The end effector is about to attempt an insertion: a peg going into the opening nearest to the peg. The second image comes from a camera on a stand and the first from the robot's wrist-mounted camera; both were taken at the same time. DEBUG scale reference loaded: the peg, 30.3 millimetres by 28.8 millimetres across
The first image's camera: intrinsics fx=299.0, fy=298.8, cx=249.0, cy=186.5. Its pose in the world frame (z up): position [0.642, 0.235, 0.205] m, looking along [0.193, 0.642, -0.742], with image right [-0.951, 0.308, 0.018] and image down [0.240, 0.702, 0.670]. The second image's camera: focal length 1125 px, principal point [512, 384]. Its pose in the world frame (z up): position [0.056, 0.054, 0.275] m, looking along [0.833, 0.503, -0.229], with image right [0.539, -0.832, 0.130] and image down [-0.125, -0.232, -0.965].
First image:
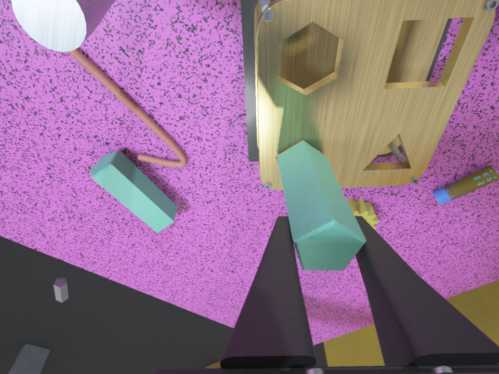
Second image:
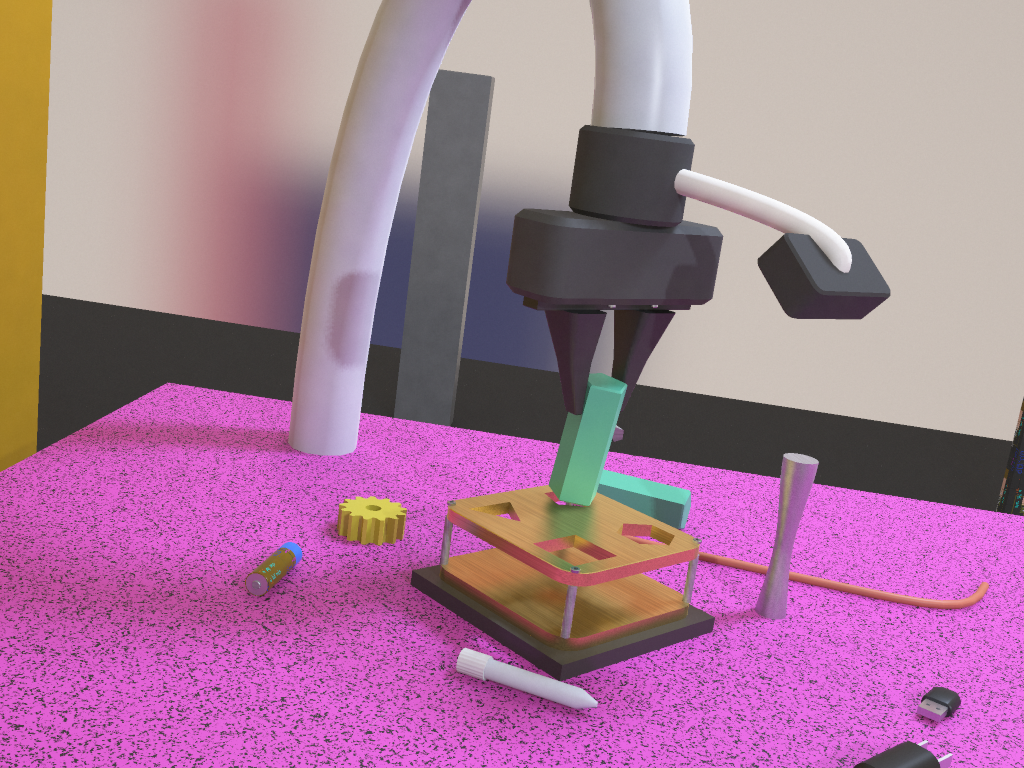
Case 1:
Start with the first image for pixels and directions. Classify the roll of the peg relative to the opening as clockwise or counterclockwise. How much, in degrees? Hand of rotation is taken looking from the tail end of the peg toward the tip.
Clockwise, 3°

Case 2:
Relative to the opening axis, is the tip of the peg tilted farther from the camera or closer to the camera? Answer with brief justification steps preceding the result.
If it were straight, the peg would be seen about 39° from end-on
It's seen about 30° from end-on
Its tail end leans 39 - 30 = 9° closer to the camera, so its tip points farther from the camera
Answer: Farther

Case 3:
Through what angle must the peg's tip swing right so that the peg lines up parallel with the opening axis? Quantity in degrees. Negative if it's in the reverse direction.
2

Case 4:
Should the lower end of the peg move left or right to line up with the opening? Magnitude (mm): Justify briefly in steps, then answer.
Tip at [300, 162], opening at [299, 162]
Gap along the axis ≈ 2.4 mm
Pushed straight in, it lands at [299, 160]
Its miss has a component of 0.5 px right
Scale that way ≈ 1.6 px/mm
Offset = 0.5 / 1.6 = 0.3 mm
Answer: Left, 0.3 mm

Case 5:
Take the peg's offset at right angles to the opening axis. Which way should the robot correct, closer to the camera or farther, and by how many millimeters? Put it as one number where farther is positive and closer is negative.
+1.2 mm

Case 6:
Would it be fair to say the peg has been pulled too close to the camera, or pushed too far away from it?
pulled

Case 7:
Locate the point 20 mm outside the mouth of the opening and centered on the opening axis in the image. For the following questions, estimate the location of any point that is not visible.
[304, 182]

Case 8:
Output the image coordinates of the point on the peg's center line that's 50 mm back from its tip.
[315, 211]

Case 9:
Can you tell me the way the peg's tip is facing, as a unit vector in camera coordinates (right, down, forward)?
[-0.01, -0.55, 0.84]

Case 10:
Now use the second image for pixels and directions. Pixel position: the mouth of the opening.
[570, 498]

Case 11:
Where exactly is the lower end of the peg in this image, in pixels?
[572, 495]

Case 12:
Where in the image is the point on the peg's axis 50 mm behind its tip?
[592, 421]

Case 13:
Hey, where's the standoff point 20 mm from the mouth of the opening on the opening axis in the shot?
[574, 467]

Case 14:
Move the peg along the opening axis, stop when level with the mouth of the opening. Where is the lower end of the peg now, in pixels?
[571, 498]

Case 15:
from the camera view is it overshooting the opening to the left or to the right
to the right
